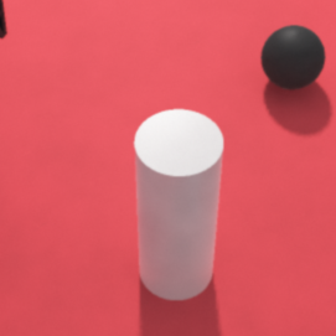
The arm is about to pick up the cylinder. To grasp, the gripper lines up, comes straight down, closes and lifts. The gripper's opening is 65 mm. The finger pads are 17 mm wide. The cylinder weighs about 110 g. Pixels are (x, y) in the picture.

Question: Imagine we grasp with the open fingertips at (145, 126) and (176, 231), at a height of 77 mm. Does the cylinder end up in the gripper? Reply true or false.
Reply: true
